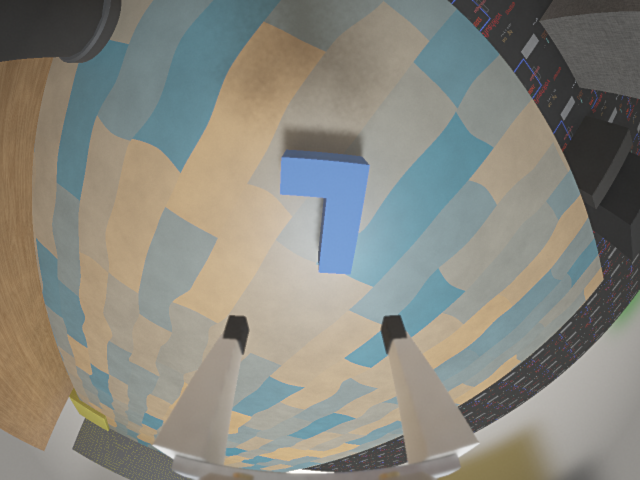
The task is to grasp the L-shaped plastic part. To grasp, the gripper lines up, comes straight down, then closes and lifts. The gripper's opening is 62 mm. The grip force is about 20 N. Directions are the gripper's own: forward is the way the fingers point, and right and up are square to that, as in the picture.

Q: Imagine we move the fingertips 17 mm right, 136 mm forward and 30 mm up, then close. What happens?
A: A finger hits the L-shaped plastic part on the way in.

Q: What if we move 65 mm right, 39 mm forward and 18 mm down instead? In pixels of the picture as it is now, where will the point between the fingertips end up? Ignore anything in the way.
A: [415, 295]

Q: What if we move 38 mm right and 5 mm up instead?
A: [397, 314]

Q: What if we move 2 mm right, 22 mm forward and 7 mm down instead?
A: [318, 302]

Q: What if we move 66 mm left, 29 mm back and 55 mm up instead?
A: [103, 257]
